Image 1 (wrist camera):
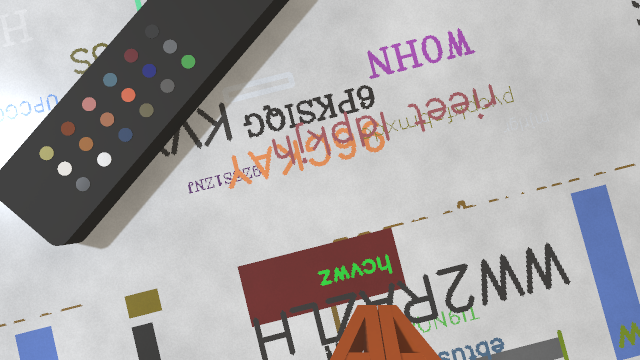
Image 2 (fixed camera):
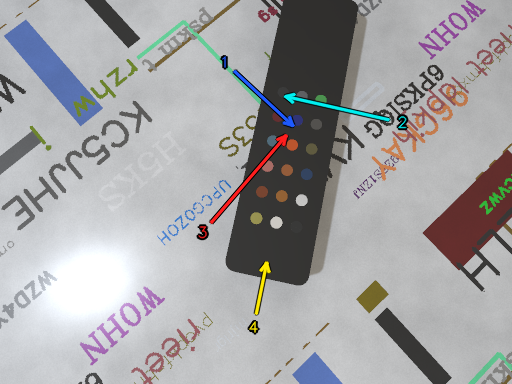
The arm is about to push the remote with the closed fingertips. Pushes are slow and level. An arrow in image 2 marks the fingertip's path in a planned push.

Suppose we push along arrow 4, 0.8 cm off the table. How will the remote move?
It slides along with almost no turn.
